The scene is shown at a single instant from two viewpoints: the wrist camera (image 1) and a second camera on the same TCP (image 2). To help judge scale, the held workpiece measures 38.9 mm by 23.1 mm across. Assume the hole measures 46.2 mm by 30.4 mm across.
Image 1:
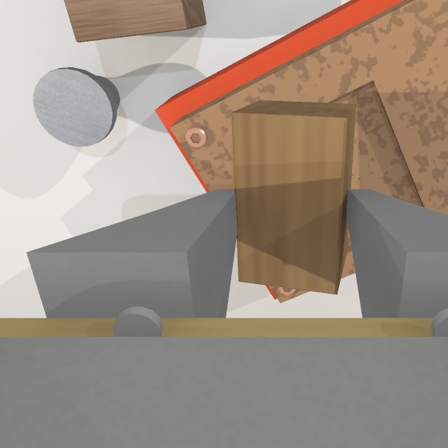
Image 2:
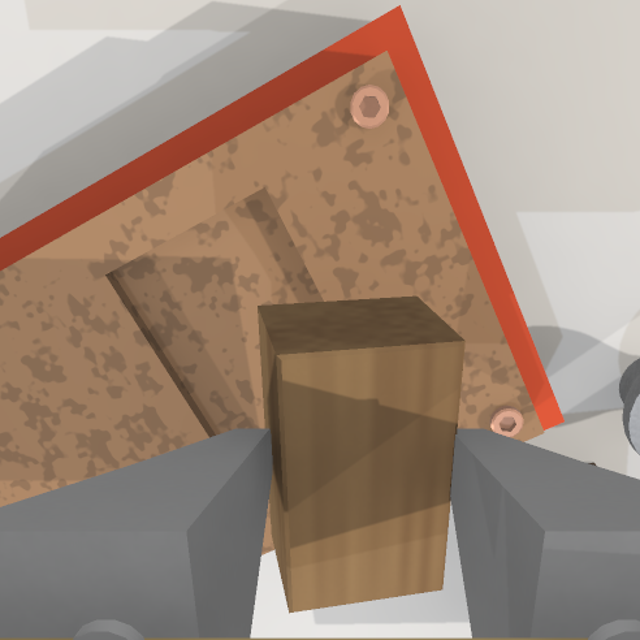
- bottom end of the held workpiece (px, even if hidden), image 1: x=305, y=180
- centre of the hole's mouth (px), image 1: x=354, y=176
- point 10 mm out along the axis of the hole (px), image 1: x=359, y=190
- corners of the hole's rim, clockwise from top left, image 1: x=271, y=130, x=373, y=80, x=428, y=219, x=338, y=256
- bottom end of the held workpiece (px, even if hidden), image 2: x=338, y=422
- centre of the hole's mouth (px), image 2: x=254, y=356
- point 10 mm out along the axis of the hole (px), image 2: x=246, y=374
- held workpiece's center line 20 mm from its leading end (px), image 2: x=370, y=488
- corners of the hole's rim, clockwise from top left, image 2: x=105, y=274, x=265, y=187, x=390, y=429, x=246, y=494
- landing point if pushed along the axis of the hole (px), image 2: x=340, y=386
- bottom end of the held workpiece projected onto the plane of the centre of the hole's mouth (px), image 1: x=303, y=158
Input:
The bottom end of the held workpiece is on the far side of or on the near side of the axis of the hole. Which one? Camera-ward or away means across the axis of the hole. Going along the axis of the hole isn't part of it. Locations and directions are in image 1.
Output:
near side
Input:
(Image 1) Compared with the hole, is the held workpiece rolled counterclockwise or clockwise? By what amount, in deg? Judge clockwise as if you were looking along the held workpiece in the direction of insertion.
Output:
clockwise, 26°
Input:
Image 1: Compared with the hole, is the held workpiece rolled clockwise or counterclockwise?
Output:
clockwise
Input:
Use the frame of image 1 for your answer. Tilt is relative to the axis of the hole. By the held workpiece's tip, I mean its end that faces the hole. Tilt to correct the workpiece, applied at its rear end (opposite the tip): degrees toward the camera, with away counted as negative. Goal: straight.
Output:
-7°
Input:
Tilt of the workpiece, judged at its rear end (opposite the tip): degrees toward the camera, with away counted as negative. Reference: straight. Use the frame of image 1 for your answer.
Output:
7°
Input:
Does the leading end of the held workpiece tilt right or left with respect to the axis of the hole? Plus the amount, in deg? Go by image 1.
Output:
right, 12°
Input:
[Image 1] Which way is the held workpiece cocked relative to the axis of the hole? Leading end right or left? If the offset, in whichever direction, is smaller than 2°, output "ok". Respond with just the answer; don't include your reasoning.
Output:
right
